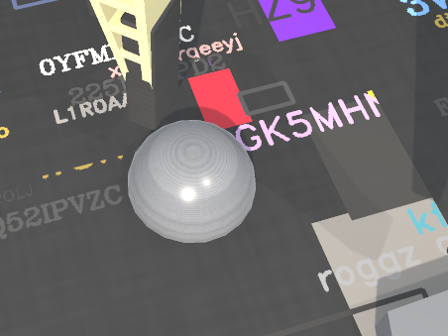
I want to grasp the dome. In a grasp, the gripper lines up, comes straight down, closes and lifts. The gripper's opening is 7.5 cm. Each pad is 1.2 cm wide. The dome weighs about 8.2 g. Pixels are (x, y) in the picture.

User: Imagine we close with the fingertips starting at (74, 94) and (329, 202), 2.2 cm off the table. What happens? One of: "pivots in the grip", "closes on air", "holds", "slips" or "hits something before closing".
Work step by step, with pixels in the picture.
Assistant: Way in: clear.
Between the pads: nothing. They close 0.3 cm short of it.
Answer: closes on air
